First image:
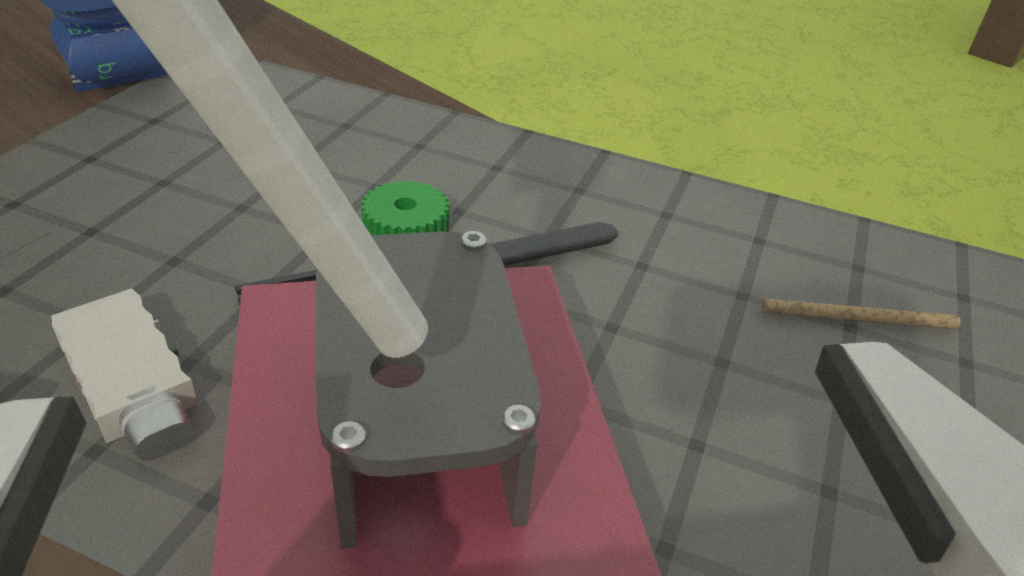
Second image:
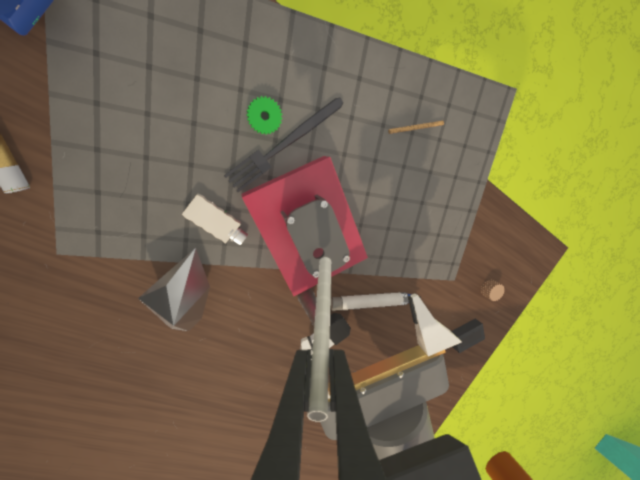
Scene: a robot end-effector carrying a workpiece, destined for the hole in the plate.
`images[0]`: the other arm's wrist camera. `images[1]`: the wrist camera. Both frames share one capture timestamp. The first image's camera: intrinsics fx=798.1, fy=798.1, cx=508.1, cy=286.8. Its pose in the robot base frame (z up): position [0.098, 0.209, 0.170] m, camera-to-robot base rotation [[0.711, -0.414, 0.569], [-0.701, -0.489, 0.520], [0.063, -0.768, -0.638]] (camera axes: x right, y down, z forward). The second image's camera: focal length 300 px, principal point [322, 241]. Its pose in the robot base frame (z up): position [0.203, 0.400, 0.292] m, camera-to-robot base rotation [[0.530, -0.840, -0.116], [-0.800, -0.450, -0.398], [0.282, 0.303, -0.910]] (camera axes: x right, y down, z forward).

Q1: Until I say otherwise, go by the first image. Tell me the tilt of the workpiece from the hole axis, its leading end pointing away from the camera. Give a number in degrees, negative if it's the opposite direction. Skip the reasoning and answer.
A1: 9
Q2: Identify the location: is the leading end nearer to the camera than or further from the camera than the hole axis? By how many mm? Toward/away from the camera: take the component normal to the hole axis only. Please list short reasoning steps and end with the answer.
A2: The first image: leading end at [402, 334], hole at [397, 368]
The second image: leading end at [325, 261], hole at [318, 253]
Let g be the gap along the axis, d the offset away from the first image's camera, and s the offset to the right in the first image
s ≈ 1.1 mm
In the first image it looks 5.9 mm out along the axis: 0.7 g + 0.71 d = 5.9
In the second image it looks 8.7 mm out along the axis: 0.43 g - 0.87 d + 0.25 s = 8.7
Solving: g = 12.2 mm, d = -3.7 mm
Answer: 3.7 mm nearer
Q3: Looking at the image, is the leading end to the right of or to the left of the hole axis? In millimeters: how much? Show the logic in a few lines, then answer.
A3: Leading end at [402, 334], hole at [397, 368]
Gap along the axis ≈ 12.2 mm
Pushed straight in, it lands at [403, 381]
Its miss has a component of 6.0 px to the right
Scale that way ≈ 5.34 px/mm
Offset = 6.0 / 5.34 = 1.1 mm
Answer: 1.1 mm right
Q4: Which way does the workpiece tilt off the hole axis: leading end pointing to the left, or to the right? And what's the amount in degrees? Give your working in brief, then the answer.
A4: Leading end at [402, 334]
50 mm back along its center line: [251, 121]
If it were straight, that would be at [394, 69]
The difference has a component of 142.7 px to the left
At about 7.6 px/mm, that's 142.7 / 7.6 = 18.8 mm
Its rear end leans asin(18.8 / 50) = 22° that way, so its leading end points to the right
Answer: 22 degrees right
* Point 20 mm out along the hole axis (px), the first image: [394, 287]
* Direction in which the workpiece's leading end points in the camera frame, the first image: [0.30, 0.60, 0.74]
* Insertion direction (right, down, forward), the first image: [-0.06, 0.77, 0.64]
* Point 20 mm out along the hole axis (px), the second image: [325, 262]
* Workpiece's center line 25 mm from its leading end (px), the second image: [324, 281]
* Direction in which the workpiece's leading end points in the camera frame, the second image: [0.04, -0.55, 0.84]
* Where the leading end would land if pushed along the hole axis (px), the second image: [321, 256]
